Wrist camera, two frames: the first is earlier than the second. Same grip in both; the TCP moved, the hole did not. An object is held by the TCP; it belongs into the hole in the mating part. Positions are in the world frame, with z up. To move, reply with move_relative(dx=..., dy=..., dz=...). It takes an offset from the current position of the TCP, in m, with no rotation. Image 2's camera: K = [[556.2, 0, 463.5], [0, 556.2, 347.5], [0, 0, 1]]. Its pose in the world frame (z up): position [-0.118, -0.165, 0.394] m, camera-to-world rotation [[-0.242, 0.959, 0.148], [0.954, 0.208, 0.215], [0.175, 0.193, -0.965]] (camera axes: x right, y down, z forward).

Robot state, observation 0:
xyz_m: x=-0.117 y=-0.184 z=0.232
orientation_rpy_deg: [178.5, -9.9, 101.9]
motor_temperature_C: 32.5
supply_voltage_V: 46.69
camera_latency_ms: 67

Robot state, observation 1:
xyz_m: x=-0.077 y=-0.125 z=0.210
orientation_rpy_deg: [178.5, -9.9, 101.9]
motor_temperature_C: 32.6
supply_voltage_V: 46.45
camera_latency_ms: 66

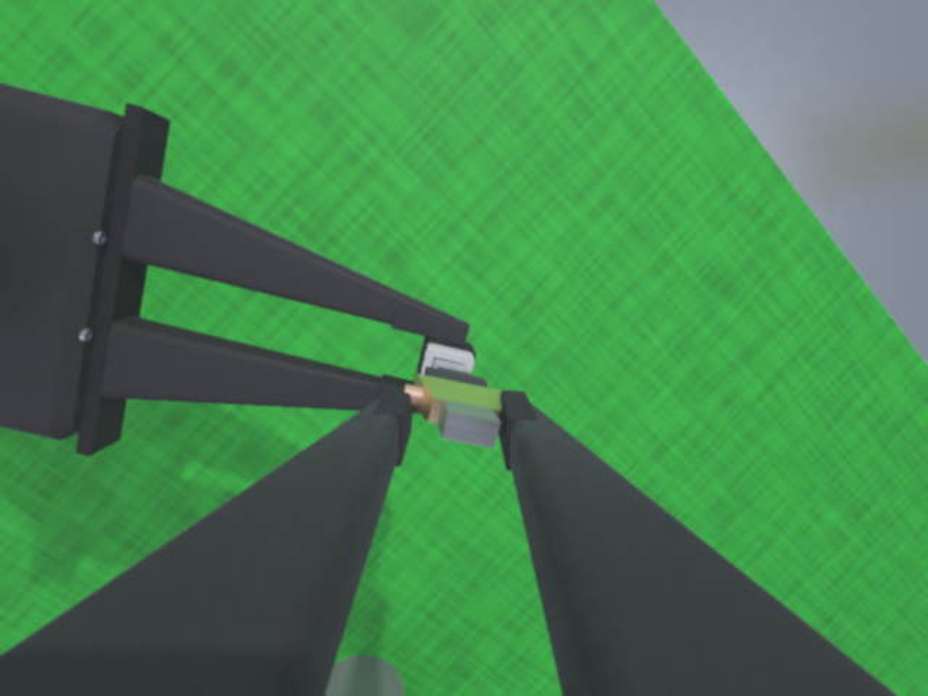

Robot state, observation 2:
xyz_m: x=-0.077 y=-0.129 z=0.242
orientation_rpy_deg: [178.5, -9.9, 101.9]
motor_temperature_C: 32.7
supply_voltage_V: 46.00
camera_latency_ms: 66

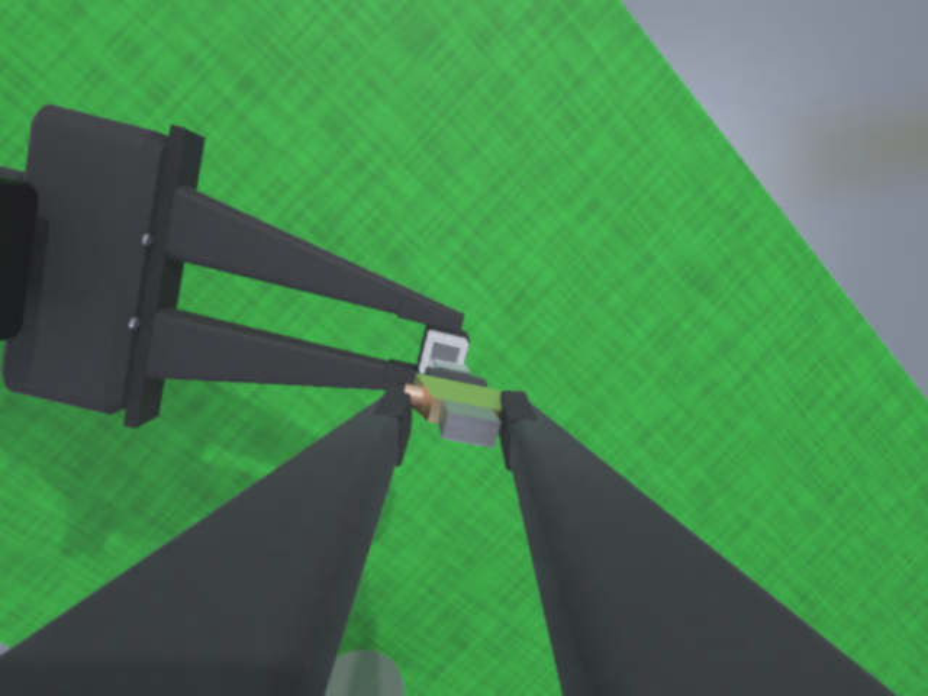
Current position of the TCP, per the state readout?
x=-0.077 y=-0.129 z=0.242
